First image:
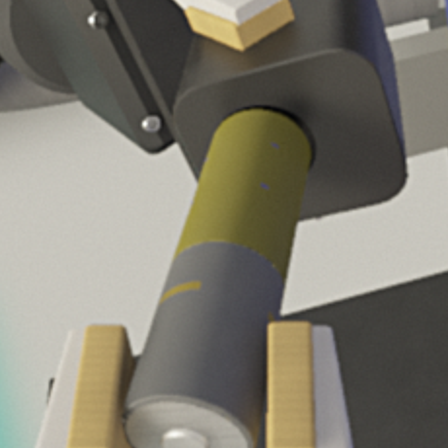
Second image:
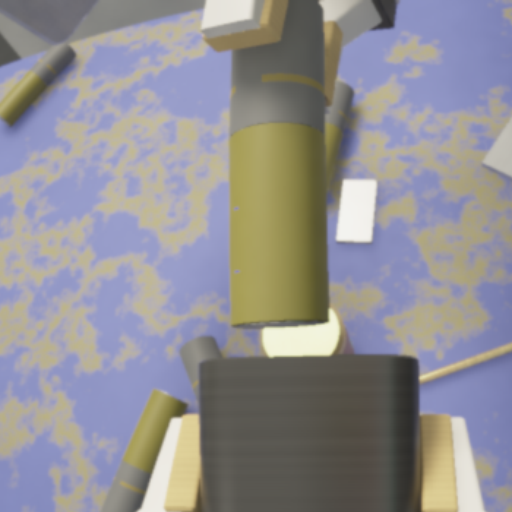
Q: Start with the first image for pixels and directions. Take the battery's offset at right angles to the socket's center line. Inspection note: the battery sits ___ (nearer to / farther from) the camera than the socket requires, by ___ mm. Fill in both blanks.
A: Nearer to, 5 mm

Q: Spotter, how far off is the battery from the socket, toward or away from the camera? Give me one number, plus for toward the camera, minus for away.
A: +5 mm

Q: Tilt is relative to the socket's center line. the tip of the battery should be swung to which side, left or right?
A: left

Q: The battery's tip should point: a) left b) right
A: a

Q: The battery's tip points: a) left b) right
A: b
